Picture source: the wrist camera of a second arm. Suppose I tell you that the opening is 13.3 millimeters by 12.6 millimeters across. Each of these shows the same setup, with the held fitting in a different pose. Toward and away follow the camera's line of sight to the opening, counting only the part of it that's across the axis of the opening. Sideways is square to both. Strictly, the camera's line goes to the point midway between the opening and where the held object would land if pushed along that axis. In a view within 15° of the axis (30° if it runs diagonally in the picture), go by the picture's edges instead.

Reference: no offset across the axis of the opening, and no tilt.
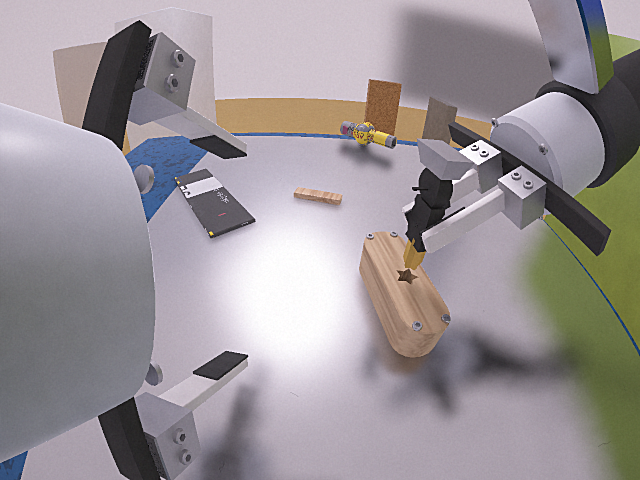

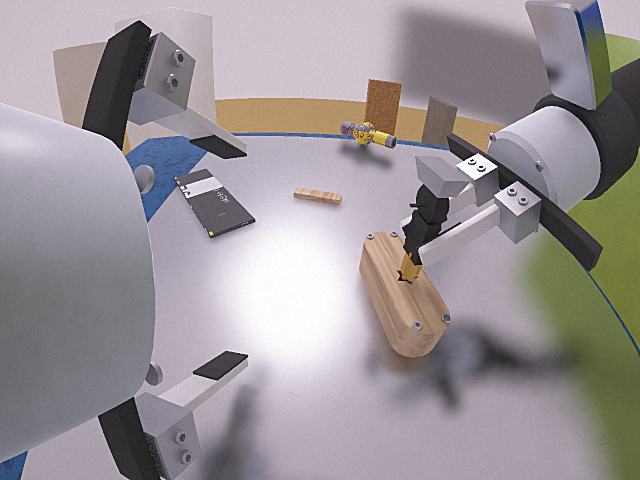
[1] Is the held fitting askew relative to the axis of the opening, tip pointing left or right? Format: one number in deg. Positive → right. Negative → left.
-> 0

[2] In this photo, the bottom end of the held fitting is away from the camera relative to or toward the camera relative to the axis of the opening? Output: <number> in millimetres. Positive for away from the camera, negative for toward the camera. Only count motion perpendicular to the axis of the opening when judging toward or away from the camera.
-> -0.4

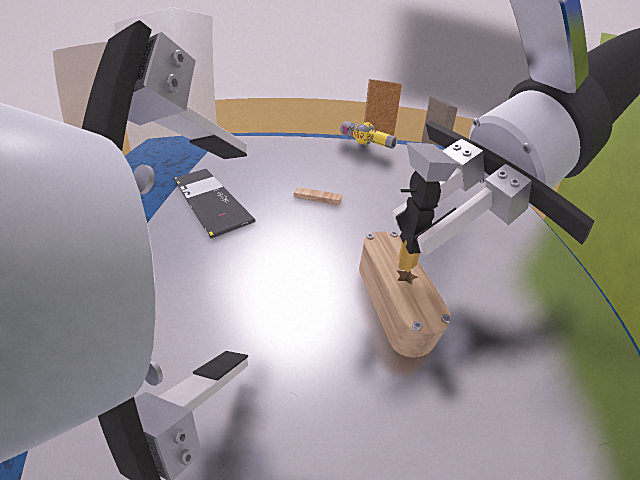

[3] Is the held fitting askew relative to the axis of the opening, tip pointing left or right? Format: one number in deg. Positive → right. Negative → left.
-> 3

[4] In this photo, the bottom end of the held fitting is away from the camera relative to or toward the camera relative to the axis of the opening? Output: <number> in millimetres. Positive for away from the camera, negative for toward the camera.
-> 0.4
